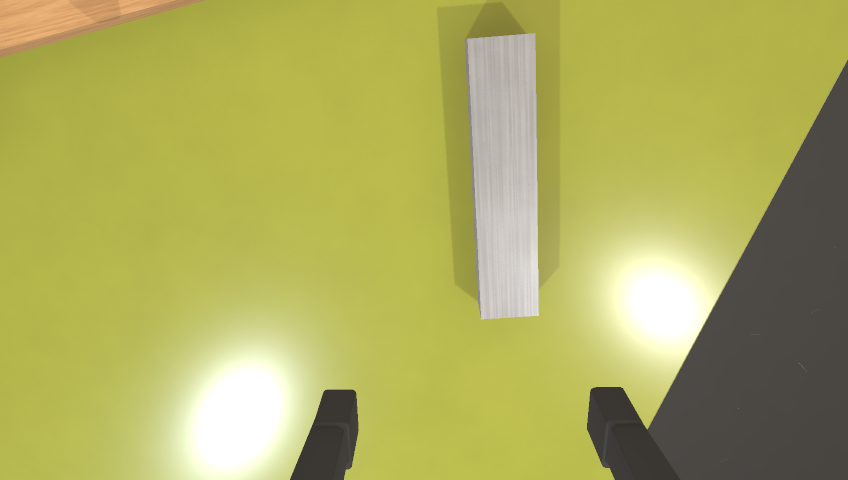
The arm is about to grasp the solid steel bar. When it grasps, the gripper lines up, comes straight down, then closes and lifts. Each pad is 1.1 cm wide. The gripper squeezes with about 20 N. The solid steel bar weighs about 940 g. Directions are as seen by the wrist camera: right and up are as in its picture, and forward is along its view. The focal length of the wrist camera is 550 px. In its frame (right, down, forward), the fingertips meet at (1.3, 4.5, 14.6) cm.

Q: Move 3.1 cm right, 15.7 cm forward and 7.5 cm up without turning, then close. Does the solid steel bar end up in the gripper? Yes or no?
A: Yes
